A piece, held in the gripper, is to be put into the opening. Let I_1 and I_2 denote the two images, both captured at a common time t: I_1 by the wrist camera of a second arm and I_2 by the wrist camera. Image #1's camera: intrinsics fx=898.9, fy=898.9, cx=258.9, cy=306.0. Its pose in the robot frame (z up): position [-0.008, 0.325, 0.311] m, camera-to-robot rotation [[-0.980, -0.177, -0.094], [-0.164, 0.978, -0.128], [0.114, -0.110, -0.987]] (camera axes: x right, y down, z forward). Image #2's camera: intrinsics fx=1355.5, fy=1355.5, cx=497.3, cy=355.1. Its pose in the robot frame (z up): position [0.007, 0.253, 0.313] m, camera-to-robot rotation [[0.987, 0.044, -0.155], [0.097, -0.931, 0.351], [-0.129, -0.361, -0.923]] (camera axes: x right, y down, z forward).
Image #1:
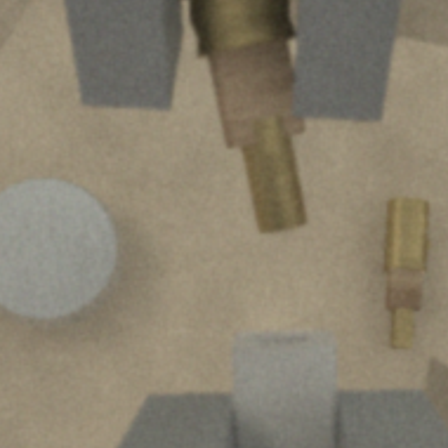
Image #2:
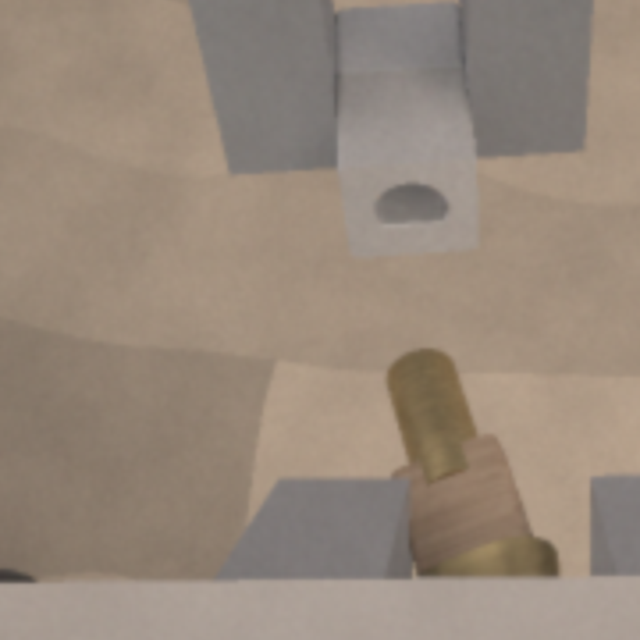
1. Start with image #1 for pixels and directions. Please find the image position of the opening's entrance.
(283, 338)

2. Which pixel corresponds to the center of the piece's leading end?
(283, 227)

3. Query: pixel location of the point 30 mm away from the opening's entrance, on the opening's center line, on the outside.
(278, 108)

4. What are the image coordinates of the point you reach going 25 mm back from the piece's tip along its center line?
(246, 45)

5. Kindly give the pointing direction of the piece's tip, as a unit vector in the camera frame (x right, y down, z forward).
[0.20, 0.96, 0.22]

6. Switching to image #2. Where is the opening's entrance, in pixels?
(411, 210)

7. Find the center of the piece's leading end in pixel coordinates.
(420, 371)

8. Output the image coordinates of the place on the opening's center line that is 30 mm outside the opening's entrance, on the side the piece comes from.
(427, 465)

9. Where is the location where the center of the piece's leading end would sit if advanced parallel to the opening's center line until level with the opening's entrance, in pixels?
(412, 261)

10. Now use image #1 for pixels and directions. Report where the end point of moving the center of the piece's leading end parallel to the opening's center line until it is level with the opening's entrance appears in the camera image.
(285, 328)

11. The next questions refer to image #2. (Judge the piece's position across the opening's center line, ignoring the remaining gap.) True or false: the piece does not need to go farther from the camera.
True

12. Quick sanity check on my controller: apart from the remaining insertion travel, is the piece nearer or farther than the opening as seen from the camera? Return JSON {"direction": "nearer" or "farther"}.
{"direction": "farther"}

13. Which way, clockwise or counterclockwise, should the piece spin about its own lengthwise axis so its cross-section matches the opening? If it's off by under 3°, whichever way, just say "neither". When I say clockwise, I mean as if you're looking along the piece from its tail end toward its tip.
Clockwise

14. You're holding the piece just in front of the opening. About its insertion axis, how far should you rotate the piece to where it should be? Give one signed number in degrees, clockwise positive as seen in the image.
+14.2°

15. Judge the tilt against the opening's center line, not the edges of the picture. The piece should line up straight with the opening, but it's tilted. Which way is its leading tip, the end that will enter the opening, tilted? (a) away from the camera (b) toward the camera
a

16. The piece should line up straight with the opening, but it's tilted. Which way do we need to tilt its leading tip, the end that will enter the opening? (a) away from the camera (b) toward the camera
b

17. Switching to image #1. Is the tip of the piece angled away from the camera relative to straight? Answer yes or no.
yes

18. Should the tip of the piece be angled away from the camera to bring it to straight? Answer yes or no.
no
